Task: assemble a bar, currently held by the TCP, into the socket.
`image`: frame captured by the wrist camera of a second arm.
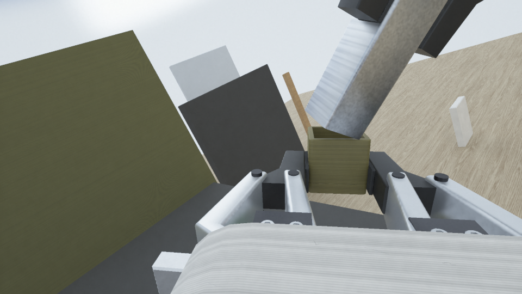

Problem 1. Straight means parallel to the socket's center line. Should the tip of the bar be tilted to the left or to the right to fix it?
The tip should be tilted to the right.
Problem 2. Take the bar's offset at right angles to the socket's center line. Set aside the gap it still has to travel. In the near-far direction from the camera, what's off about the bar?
It's too near the camera.
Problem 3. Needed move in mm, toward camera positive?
-10.9 mm
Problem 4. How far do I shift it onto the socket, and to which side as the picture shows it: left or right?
2.3 mm to the right
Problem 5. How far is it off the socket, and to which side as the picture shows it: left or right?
2.3 mm to the left
